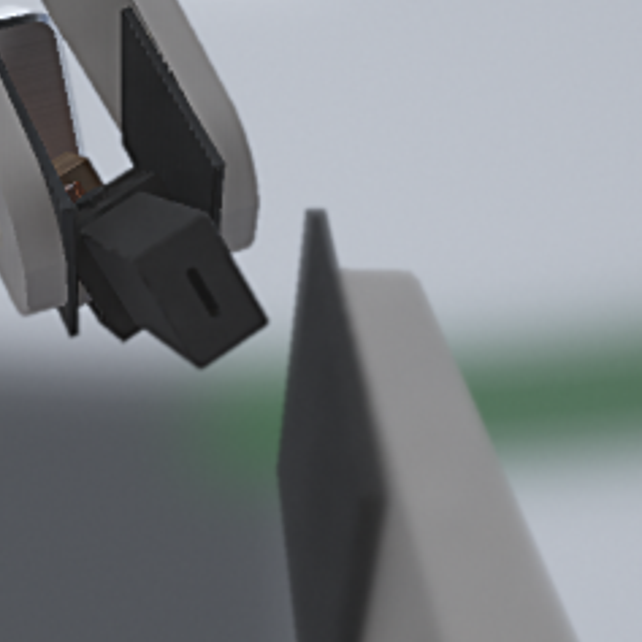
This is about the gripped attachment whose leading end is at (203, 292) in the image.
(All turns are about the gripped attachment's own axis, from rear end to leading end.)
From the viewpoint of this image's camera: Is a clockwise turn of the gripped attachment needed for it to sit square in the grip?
yes
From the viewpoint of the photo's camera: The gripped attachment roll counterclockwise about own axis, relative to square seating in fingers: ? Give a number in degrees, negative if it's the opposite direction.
17
